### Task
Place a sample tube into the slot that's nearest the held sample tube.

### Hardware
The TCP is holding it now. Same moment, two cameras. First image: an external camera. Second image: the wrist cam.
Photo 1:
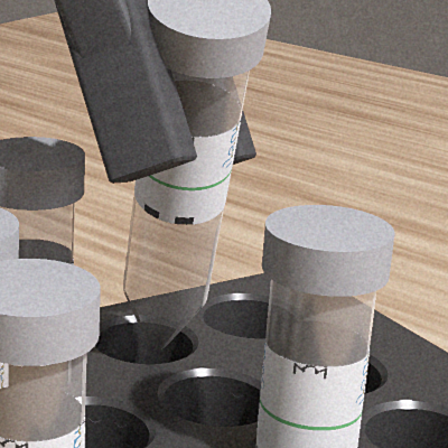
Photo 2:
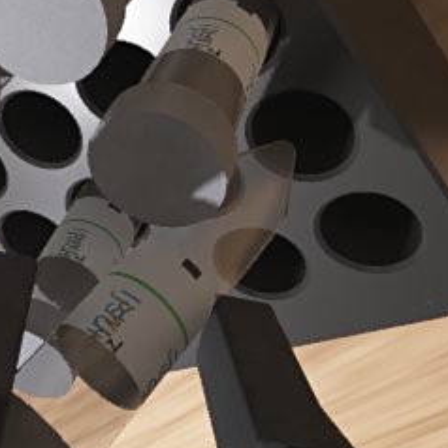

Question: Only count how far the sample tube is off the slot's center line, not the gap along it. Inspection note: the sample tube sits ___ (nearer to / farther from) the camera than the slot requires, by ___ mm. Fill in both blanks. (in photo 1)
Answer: Nearer to, 2.7 mm
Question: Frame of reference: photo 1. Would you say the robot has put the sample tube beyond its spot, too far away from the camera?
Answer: No
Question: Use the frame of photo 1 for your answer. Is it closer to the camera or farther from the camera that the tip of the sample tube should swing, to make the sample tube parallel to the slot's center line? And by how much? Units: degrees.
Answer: closer, 19.1°
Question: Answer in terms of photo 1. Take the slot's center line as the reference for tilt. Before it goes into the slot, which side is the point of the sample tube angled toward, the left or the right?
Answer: It's angled toward the left.
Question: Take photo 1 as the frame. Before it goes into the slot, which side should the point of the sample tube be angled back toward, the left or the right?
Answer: It should be angled back toward the right.
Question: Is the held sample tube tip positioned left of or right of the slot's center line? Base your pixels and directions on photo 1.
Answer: right
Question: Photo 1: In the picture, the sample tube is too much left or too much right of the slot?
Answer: Too much right
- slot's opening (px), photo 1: [144, 338]
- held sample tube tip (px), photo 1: [157, 341]
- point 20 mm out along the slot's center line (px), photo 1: [148, 247]
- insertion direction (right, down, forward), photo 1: [0.00, 0.92, 0.39]
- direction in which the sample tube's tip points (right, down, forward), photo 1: [-0.03, 0.74, 0.67]
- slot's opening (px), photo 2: [301, 137]
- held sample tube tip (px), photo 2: [286, 148]
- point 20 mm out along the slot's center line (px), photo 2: [284, 202]
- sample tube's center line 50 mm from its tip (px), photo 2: [128, 331]
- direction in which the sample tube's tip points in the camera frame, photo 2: [0.62, -0.51, 0.59]
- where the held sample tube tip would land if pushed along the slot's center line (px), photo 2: [286, 146]
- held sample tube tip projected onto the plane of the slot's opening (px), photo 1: [156, 345]
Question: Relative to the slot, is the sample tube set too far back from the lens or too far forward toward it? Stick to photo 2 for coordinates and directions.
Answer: Too far back from the lens, 3.0 mm.
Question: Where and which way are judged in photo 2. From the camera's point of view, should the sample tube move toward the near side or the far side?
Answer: Toward the near side.
